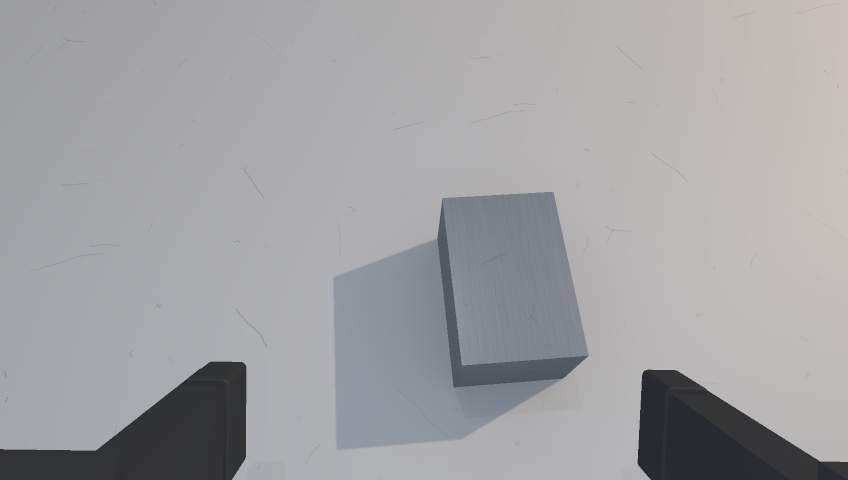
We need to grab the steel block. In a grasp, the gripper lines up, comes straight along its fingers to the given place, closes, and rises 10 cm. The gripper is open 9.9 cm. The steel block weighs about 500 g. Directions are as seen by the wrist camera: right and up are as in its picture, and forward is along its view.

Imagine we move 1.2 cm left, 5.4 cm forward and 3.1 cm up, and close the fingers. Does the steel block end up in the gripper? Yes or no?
No
